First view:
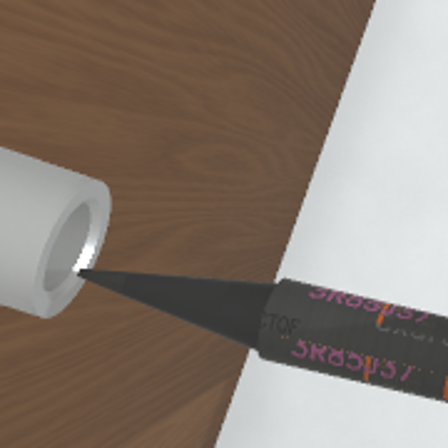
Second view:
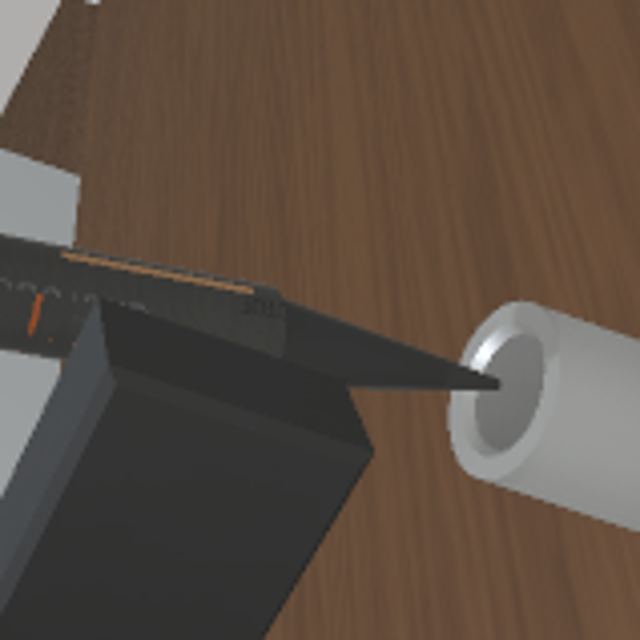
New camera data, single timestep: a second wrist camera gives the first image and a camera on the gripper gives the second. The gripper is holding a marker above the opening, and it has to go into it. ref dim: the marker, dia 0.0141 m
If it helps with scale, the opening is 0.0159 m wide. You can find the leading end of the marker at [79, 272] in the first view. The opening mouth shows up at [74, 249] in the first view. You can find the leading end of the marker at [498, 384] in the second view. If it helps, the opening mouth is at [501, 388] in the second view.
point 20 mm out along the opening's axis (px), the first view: [192, 288]
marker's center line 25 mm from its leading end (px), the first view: [228, 307]
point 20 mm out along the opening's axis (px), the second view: [368, 343]
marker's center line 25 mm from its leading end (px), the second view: [320, 351]
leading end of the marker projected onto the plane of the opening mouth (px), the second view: [517, 391]
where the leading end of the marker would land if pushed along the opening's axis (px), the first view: [62, 266]
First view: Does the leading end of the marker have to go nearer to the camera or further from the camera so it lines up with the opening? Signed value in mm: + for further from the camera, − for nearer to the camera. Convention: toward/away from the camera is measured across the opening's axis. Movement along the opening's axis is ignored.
1.7
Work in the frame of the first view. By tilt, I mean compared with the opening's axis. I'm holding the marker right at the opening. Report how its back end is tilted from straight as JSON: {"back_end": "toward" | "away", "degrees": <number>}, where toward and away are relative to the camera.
{"back_end": "toward", "degrees": 6}
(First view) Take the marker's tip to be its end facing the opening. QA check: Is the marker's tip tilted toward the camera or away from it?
The tip is tilted 6° away from the camera.
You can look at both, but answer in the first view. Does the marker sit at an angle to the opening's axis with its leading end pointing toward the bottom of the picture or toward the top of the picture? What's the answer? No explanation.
down
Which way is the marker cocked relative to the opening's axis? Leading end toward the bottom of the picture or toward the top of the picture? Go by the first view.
down
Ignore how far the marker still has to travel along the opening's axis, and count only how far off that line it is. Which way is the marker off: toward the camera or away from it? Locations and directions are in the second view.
Toward the camera, 3.8 mm.
